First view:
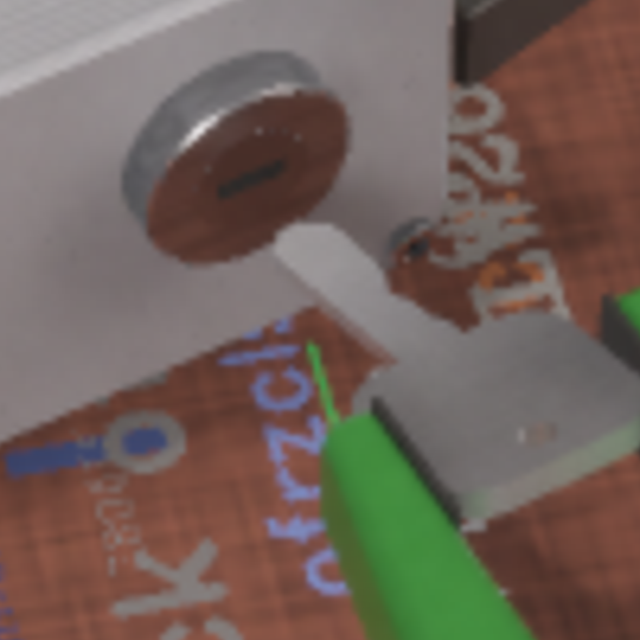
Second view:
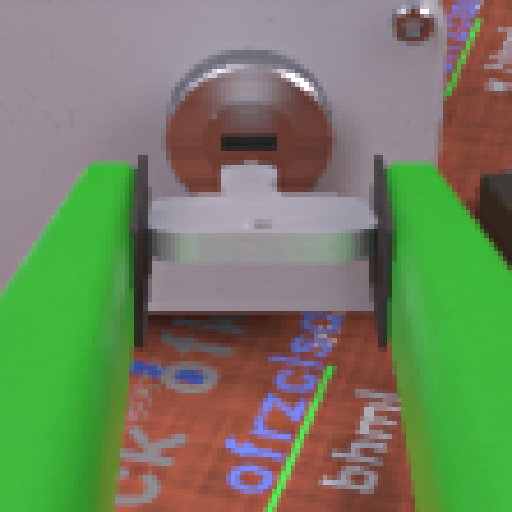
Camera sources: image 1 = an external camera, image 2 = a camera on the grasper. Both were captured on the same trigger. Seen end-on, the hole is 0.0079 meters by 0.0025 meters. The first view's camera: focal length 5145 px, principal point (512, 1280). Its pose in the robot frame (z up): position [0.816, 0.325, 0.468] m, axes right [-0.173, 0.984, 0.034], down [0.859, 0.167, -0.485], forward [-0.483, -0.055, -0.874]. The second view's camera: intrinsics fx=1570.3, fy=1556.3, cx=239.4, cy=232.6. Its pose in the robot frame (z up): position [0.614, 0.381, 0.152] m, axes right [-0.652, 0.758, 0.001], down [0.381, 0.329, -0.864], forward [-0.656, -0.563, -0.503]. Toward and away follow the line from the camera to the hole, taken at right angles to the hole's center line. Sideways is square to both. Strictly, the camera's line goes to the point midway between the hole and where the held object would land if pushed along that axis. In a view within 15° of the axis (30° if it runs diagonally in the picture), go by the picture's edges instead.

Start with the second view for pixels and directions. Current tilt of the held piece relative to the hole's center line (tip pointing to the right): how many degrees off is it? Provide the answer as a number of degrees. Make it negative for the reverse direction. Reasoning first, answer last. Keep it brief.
Tip at (248, 171)
50 mm back along its center line: (262, 237)
If it were straight, that would be at (251, 377)
The difference has a component of 12.9 px to the right
At about 9.02 px/mm, that's 12.9 / 9.02 = 1.4 mm
Its back end leans asin(1.4 / 50) = 2° that way, so its tip points to the left
Answer: -2

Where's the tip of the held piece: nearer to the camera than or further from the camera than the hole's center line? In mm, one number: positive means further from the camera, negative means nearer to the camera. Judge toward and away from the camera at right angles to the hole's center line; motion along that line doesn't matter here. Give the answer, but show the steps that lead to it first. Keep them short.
The second view: tip at (248, 171), hole at (248, 142)
The first view: tip at (291, 235), hole at (251, 179)
Let g be the gap along the axis, d the offset away from the second view's camera, and s the offset to the right in the second view
s ≈ 0.0 mm
In the second view it looks 4.0 mm out along the axis: 0.45 g + 0.89 d = 4.0
In the first view it looks 7.1 mm out along the axis: 0.82 g + 0.53 d + 0.21 s = 7.1
Solving: g = 8.5 mm, d = 0.2 mm
Answer: 0.2

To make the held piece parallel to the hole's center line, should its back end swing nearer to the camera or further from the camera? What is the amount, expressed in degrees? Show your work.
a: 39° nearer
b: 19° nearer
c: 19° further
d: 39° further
If it were straight, the held piece would be seen about 28° from end-on
It's seen about 9° from end-on
Its back end leans 28 - 9 = 19° nearer to the camera, so its tip points further from the camera
Answer: c
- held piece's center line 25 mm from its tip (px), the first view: (410, 336)
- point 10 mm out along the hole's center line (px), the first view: (298, 243)
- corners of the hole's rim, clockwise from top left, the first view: (218, 185), (283, 156), (284, 173), (218, 201)
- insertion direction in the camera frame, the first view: [-0.51, -0.76, 0.40]
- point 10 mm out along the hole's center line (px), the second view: (249, 175)
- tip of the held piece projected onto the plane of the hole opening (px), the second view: (248, 143)
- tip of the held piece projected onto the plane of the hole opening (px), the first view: (250, 179)

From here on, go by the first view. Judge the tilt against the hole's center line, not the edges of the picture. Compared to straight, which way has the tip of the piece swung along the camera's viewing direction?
Away from the camera

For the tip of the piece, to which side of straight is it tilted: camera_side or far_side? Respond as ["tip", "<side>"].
["tip", "far_side"]
